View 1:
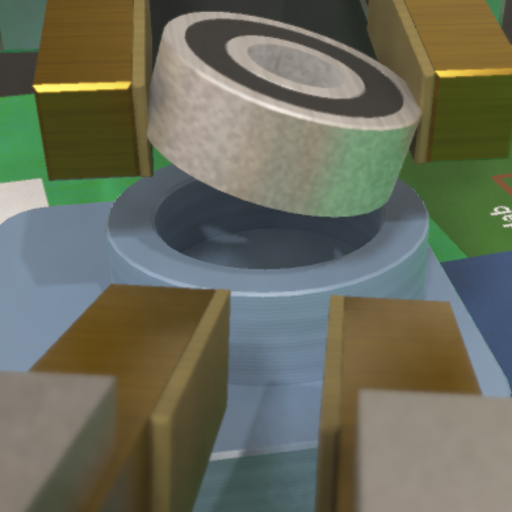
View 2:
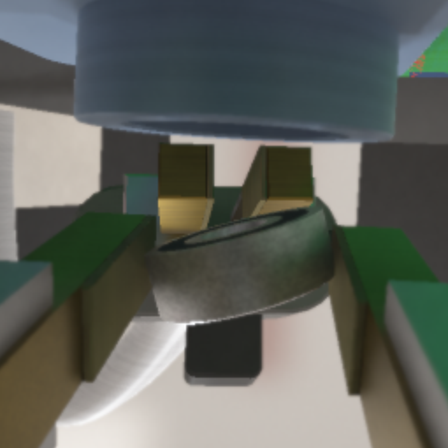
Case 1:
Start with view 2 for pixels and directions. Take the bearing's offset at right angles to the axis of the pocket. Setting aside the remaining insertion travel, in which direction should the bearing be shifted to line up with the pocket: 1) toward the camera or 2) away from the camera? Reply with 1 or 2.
1

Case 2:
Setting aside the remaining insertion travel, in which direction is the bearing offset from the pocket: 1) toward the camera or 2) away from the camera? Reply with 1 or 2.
2

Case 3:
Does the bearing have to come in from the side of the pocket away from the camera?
Yes

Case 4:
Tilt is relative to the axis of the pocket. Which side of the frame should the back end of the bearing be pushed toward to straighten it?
Left

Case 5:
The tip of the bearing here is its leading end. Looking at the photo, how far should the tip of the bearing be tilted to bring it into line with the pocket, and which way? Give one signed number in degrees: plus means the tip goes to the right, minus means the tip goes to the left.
17°

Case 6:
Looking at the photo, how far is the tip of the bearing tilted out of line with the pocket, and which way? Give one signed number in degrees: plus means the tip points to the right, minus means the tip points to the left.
-17°
